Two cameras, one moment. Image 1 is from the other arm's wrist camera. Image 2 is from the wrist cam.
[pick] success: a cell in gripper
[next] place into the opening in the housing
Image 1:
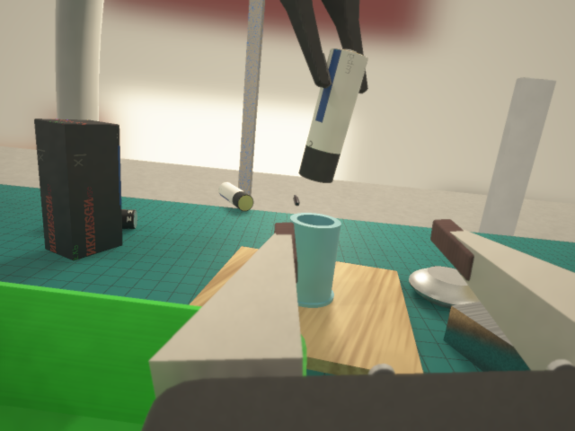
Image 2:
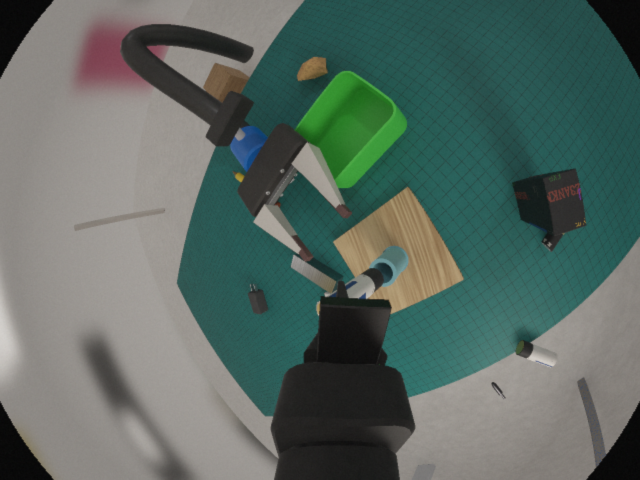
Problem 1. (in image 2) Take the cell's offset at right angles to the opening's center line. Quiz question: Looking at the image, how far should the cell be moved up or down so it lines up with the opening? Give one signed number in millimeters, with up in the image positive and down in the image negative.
-4.4 mm
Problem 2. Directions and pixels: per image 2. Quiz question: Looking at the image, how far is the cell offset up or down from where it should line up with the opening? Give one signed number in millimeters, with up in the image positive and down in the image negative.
+4.4 mm
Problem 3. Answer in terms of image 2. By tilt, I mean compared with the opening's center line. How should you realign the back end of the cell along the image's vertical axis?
Tilt it up
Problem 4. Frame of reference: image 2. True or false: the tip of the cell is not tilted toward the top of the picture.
False
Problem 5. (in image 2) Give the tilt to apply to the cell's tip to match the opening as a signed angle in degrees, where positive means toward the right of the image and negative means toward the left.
-8.0°
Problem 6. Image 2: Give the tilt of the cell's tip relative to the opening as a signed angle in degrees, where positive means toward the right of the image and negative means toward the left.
+8.0°
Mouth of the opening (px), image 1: x=315, y=220
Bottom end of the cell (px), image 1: x=315, y=177
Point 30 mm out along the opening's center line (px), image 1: x=321, y=172
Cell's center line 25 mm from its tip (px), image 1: x=326, y=136
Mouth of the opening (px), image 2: x=382, y=272
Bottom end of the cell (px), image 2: x=374, y=277
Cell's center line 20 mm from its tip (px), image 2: x=363, y=286
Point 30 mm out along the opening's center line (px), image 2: x=372, y=283
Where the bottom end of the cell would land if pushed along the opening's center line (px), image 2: x=382, y=269
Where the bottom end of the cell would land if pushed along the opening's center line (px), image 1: x=310, y=220
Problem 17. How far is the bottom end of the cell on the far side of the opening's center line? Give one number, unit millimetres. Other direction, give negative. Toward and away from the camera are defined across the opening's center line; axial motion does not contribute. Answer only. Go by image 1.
-3.0
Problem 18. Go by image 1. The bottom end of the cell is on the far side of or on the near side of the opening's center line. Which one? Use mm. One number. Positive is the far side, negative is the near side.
-3.0
